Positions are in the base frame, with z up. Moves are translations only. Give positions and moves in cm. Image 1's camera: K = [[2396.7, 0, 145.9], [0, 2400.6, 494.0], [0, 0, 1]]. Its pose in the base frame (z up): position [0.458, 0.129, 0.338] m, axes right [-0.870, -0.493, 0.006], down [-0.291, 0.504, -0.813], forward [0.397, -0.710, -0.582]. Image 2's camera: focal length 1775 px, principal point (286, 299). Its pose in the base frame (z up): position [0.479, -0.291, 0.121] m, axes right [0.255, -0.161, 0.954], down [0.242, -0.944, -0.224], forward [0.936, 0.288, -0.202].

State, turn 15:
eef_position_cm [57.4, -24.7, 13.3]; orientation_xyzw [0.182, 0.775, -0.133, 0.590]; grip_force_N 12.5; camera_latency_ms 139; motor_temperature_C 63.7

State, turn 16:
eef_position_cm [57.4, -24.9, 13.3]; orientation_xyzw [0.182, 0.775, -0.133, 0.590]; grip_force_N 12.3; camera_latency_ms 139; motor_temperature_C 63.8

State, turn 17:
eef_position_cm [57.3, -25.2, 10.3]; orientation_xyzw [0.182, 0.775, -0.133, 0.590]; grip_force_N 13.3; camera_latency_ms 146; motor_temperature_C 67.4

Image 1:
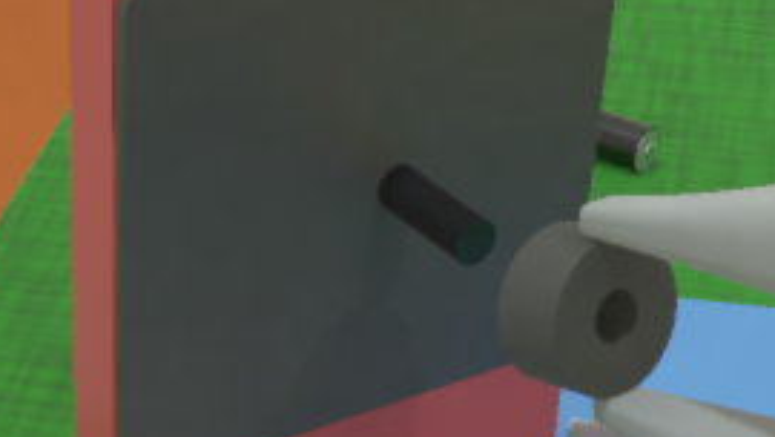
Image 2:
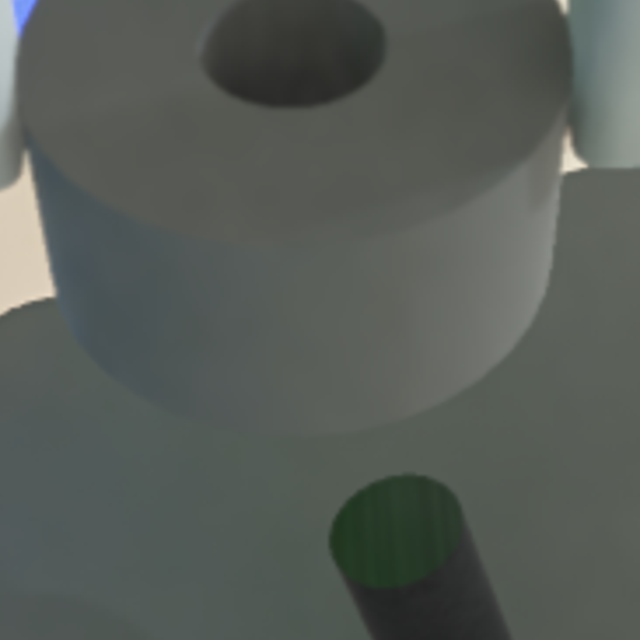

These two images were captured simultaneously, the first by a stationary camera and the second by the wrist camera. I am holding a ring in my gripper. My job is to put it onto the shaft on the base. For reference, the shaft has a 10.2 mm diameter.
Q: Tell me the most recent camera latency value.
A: 146 ms
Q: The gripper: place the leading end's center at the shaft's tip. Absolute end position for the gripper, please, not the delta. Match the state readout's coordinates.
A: [59.6, -26.7, 10.2]
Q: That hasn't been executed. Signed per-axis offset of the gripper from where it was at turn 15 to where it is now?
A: [-0.1, -0.5, -3.0]
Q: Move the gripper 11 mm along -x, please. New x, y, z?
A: [56.2, -25.2, 10.3]
